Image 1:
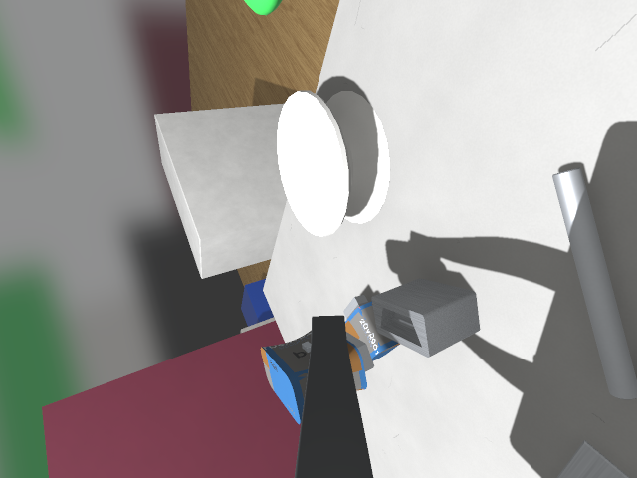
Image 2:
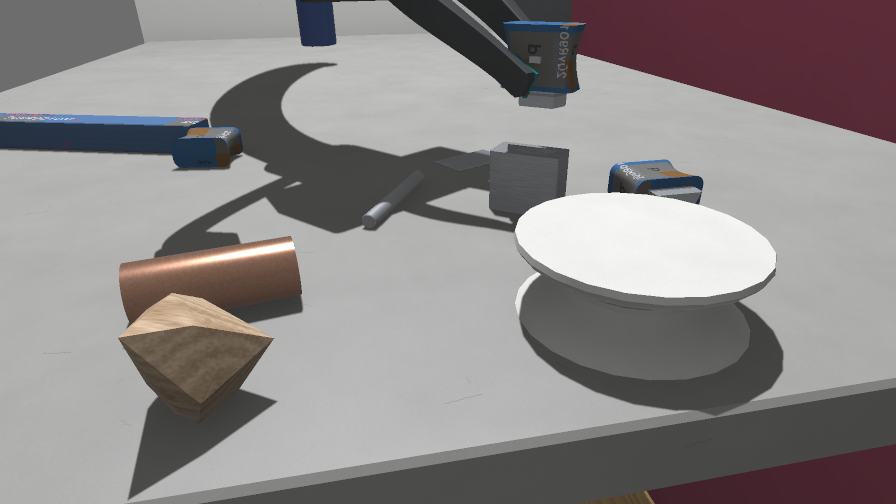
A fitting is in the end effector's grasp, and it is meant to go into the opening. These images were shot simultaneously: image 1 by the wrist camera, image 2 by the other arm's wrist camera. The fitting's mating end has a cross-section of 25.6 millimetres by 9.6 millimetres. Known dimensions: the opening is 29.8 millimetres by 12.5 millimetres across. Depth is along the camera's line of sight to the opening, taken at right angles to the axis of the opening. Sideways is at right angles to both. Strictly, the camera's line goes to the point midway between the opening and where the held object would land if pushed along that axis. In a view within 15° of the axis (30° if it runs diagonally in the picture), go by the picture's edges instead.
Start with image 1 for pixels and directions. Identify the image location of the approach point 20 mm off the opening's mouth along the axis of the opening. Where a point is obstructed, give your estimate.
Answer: x=363, y=339
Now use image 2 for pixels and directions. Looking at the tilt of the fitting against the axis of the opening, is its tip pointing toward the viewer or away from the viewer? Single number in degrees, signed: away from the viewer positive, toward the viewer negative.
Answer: 0
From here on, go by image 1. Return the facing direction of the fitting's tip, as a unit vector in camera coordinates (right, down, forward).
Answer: [0.87, -0.25, 0.42]
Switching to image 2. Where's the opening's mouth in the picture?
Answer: x=529, y=149
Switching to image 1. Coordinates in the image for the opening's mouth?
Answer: x=397, y=324
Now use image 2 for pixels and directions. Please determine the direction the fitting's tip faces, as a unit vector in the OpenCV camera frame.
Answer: [0.00, 0.90, 0.44]
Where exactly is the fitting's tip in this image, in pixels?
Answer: x=538, y=105
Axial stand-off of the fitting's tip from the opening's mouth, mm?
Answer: 23 mm
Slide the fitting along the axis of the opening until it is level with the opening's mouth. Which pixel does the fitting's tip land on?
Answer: x=535, y=149
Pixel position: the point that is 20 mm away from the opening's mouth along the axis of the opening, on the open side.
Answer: x=531, y=111
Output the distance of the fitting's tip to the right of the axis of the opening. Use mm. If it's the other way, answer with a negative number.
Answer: 3
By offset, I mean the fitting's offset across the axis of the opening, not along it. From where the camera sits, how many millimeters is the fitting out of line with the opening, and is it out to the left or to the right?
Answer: 3 mm, to the right
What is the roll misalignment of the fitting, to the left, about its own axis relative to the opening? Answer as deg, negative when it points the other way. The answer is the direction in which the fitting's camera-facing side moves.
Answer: 1
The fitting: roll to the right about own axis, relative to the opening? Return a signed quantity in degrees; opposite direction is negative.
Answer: -1
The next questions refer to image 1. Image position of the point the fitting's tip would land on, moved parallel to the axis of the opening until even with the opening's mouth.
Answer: x=395, y=328
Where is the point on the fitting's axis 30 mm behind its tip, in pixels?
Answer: x=298, y=373
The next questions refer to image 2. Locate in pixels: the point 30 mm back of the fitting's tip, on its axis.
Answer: x=542, y=43
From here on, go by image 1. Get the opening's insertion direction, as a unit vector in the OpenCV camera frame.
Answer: [0.87, -0.24, 0.43]
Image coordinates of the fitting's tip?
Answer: x=357, y=346
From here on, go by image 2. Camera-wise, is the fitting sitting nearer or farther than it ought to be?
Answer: farther
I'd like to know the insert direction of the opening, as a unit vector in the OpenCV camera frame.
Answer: [0.01, 0.90, 0.44]
